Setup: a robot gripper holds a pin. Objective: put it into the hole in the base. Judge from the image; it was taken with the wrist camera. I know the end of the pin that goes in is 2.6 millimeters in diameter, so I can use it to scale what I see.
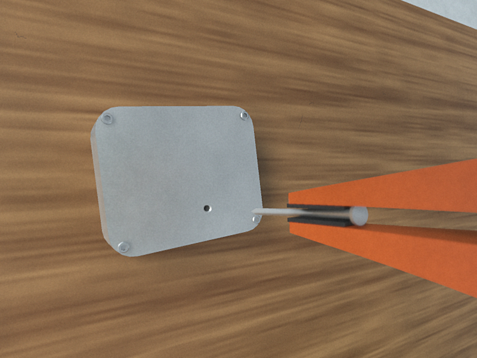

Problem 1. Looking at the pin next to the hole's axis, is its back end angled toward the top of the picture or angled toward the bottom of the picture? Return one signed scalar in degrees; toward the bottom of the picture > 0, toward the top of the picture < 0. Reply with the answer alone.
-2
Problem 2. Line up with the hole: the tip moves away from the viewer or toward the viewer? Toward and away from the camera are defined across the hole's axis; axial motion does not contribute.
toward
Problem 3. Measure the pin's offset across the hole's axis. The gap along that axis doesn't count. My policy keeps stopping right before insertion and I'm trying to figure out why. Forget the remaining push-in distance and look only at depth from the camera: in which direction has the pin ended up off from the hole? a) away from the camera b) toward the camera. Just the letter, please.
a
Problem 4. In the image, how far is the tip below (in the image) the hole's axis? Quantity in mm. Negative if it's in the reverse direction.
-0.8
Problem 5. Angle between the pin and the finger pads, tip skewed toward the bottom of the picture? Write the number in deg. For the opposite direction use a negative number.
2
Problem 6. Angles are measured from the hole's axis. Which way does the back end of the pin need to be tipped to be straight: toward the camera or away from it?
The back end needs to be tipped away from the camera.
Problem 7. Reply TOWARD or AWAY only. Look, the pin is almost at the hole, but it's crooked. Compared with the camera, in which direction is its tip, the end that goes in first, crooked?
AWAY
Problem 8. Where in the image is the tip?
(251, 211)
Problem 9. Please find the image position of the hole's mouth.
(207, 208)
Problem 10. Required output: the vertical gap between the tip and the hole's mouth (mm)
37.7 mm
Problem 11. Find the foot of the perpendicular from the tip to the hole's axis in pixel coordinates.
(244, 212)
